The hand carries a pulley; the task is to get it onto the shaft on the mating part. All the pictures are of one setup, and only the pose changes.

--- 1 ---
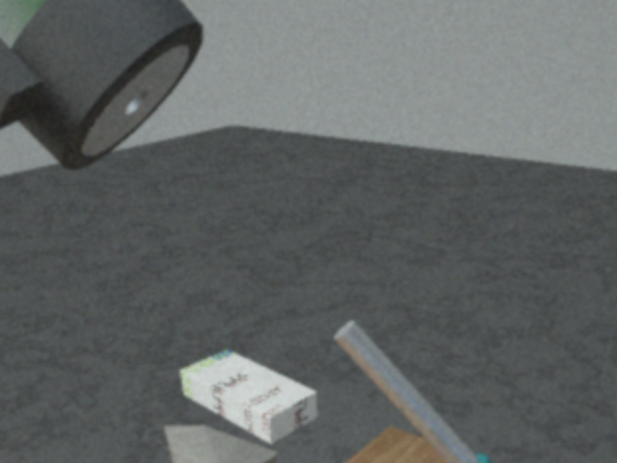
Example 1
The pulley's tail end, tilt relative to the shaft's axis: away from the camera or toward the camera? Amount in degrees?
0°

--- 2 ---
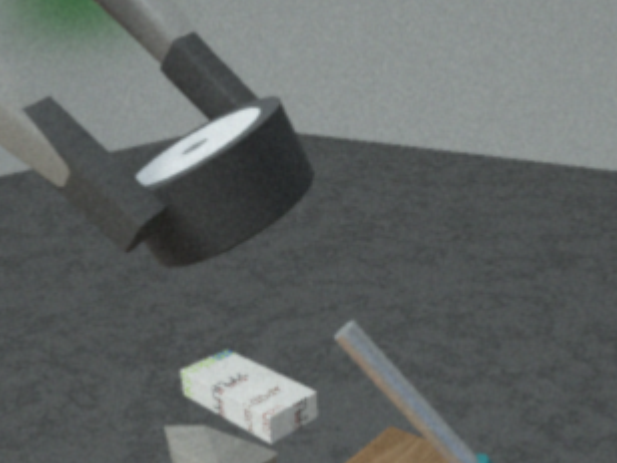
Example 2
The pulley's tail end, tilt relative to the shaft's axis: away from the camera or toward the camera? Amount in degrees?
Toward, 17°
